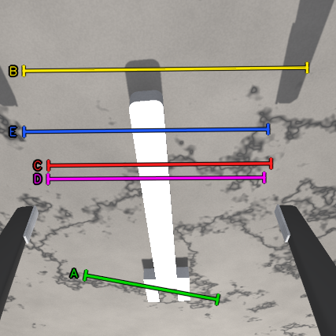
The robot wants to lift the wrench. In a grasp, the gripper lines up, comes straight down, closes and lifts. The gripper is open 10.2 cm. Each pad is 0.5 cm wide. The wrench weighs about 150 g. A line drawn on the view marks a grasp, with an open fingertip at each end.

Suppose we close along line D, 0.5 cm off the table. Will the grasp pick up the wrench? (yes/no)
yes
